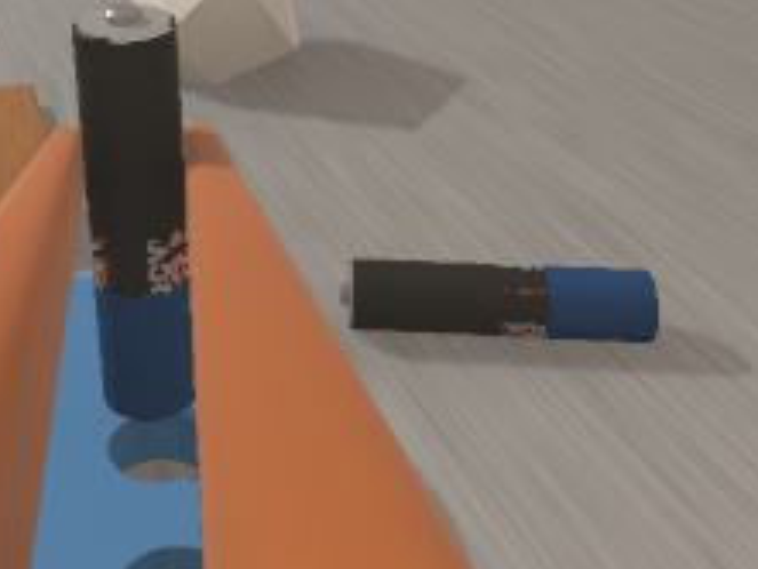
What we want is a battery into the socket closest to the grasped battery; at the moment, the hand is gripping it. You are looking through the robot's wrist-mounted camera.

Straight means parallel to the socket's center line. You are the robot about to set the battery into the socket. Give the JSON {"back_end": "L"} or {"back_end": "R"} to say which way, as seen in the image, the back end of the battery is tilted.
{"back_end": "L"}
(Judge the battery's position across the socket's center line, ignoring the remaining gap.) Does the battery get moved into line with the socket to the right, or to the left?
right
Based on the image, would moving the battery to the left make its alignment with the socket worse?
Yes
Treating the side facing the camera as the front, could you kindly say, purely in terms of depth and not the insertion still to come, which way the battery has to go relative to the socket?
Toward the front
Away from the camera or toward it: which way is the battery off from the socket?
away
